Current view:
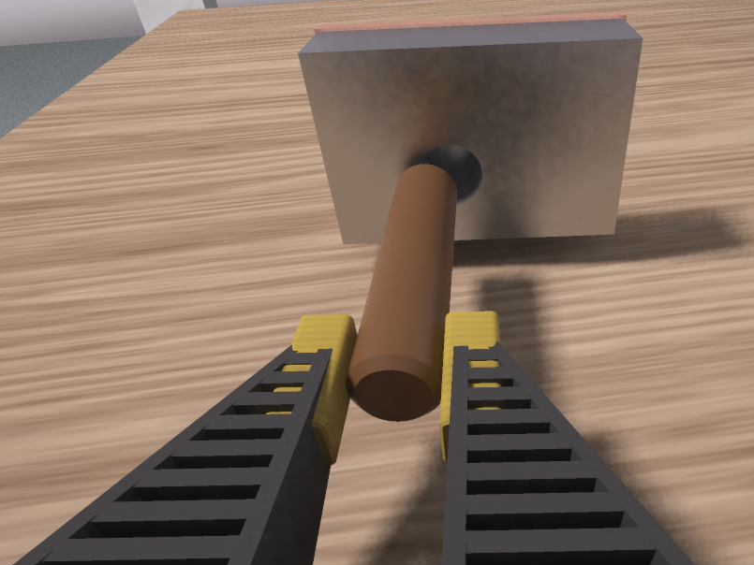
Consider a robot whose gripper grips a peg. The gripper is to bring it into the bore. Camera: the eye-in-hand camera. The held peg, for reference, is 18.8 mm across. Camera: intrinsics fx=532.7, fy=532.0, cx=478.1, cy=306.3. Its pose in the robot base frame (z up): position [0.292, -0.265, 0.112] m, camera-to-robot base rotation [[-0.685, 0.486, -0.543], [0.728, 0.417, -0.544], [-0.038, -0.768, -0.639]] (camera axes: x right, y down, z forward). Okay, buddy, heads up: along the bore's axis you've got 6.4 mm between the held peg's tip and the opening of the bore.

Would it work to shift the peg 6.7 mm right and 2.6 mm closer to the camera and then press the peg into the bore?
Yes. It's already straight, so go ahead.
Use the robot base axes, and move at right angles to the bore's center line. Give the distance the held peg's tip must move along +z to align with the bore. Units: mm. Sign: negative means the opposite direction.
1.3
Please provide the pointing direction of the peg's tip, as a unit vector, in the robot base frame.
[-0.73, -0.69, 0.00]
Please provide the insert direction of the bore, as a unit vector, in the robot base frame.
[-0.72, -0.69, 0.00]
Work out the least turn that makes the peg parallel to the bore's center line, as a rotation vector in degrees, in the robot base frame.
[0, 0, 1]
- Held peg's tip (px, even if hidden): x=427, y=189
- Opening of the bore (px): x=450, y=175
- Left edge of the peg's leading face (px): x=403, y=186
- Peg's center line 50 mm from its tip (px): x=411, y=289
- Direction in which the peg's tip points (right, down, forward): [0.00, -0.64, 0.77]
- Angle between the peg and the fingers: 1°
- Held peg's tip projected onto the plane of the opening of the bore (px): x=428, y=180
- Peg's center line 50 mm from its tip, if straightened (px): x=413, y=289
